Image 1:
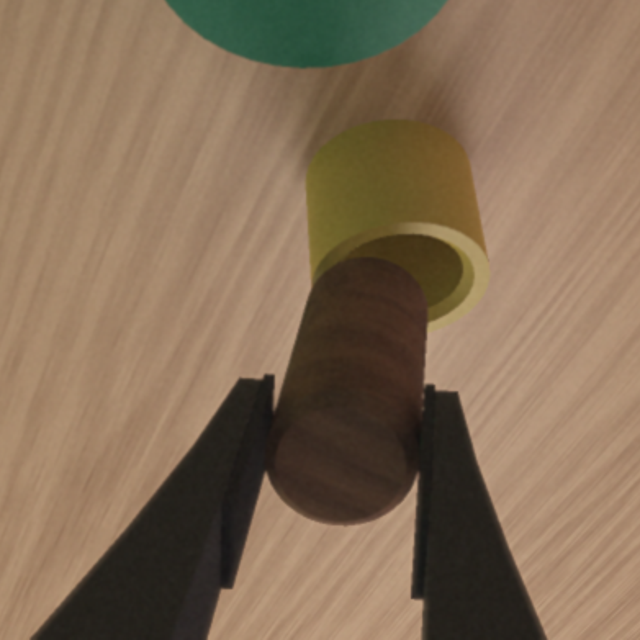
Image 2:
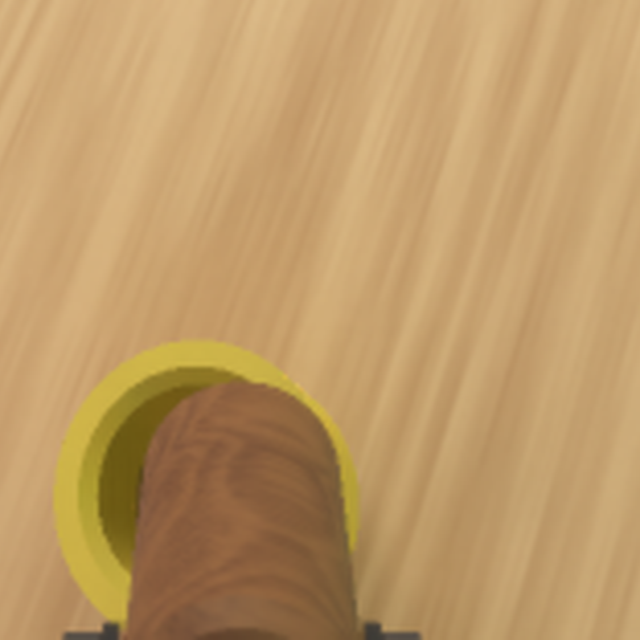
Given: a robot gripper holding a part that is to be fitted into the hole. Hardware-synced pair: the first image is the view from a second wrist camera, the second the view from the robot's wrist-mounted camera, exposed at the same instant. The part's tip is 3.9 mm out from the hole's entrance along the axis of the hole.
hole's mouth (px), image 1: (401, 283)
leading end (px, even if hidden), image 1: (367, 309)
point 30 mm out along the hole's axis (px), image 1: (421, 448)
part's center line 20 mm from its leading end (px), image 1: (357, 369)
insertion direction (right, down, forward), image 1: [-0.15, -0.70, 0.70]
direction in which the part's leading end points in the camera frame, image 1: [-0.02, -0.29, 0.96]
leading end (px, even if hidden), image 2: (242, 472)
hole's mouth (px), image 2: (192, 489)
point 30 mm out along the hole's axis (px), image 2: (127, 465)
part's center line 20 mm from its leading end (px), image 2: (242, 570)
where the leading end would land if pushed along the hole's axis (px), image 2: (248, 475)
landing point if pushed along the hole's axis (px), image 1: (365, 290)

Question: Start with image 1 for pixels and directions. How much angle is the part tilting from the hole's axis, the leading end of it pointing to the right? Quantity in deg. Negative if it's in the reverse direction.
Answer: 6

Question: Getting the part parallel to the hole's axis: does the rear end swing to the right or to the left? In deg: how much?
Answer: 6 deg right

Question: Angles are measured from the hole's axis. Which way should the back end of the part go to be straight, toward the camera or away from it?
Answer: Away from the camera, by 28°.

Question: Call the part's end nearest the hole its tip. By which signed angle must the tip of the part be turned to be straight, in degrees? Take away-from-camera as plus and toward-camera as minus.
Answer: -28°

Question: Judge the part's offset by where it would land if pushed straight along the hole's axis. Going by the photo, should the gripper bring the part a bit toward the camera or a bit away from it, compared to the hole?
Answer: A bit toward the camera, 0.7 mm.

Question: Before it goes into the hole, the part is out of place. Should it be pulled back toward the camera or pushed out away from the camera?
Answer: Pulled back

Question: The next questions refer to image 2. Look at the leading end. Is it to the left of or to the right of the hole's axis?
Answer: right

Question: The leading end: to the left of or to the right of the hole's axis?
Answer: right
